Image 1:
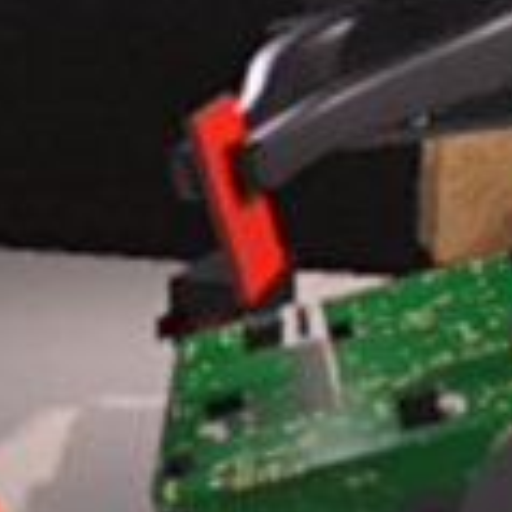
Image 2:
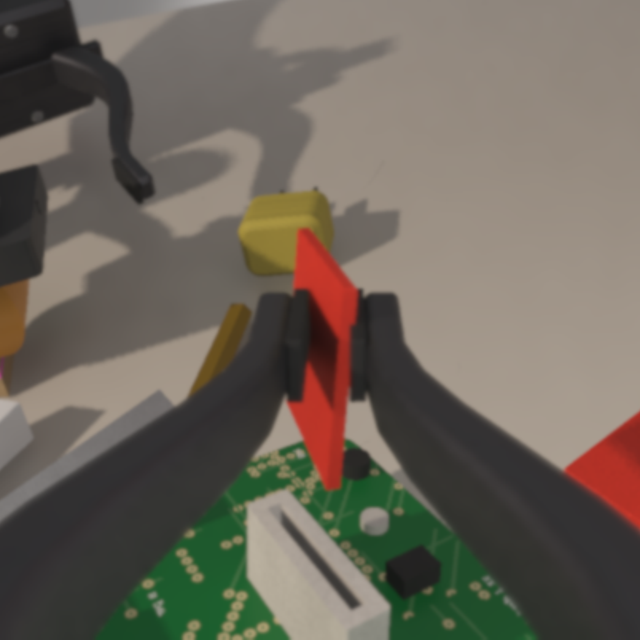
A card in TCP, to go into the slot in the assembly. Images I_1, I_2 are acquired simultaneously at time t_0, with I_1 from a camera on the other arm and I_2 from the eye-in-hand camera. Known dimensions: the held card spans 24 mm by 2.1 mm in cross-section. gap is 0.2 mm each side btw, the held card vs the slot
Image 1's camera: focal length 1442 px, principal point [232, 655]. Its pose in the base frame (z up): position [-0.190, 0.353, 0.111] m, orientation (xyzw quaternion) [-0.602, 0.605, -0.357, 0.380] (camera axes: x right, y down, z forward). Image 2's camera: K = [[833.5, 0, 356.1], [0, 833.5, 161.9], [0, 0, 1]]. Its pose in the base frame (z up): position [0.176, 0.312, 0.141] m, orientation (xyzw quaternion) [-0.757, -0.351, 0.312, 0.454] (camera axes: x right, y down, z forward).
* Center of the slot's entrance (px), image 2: [313, 552]
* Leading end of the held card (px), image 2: [310, 442]
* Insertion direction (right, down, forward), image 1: [0.26, 0.86, 0.44]
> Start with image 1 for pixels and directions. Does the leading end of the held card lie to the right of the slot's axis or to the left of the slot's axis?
Left
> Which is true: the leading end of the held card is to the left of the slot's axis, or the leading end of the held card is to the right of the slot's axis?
Left
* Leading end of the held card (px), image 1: [262, 284]
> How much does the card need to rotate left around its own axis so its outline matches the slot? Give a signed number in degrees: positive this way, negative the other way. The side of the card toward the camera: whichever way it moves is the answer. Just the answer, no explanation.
-15.2
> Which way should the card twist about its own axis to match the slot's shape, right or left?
Right
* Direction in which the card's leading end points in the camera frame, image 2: [-0.08, 0.96, 0.26]
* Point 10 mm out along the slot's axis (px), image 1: [289, 270]
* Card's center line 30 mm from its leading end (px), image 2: [324, 267]
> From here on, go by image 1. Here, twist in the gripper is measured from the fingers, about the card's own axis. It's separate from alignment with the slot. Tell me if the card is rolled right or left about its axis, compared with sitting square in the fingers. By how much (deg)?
Right, 18.3°
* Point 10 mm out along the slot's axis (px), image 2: [314, 495]
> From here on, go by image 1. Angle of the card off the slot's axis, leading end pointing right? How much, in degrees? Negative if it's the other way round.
2.4
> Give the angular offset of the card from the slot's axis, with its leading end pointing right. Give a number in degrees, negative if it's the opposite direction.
2.4
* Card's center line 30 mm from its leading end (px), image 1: [212, 118]
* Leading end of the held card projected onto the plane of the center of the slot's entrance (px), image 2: [309, 502]
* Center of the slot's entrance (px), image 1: [302, 321]
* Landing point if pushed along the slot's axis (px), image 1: [276, 342]
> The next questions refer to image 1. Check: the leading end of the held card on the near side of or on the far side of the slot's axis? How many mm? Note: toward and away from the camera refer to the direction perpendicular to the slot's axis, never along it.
Near side, 9.7 mm
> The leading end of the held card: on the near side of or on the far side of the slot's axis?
Near side
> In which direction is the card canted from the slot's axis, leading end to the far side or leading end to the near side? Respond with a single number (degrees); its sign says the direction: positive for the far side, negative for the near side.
-1.0
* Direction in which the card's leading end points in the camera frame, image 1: [0.30, 0.86, 0.42]
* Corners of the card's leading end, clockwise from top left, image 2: [285, 403], [297, 401], [339, 489], [326, 491]
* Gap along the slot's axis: 11.1 mm
